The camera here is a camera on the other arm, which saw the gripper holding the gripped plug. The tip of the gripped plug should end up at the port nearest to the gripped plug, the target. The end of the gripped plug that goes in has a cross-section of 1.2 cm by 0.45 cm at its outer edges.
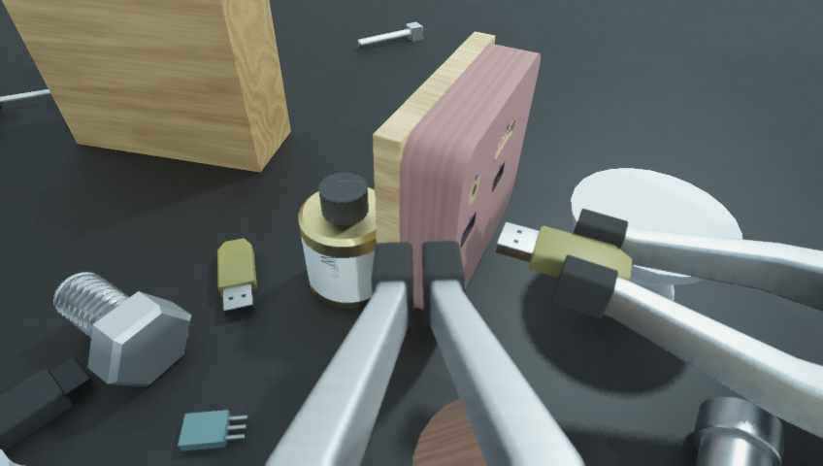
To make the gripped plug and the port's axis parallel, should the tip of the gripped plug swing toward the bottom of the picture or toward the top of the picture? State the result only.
Up

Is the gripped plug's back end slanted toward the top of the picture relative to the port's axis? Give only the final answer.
Yes

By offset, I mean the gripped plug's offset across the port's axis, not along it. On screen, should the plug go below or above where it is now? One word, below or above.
below

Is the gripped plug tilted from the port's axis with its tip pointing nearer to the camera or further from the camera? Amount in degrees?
2° nearer

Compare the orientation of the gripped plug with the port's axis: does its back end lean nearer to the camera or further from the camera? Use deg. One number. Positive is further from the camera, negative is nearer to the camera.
+2
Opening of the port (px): [468, 229]
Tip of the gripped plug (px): [500, 236]
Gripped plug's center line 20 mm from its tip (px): [559, 253]
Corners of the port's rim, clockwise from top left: [475, 213], [473, 223], [461, 245], [462, 235]
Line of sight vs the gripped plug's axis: 85°
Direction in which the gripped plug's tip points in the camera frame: [-0.92, -0.28, 0.26]
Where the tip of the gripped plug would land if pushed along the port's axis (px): [469, 226]
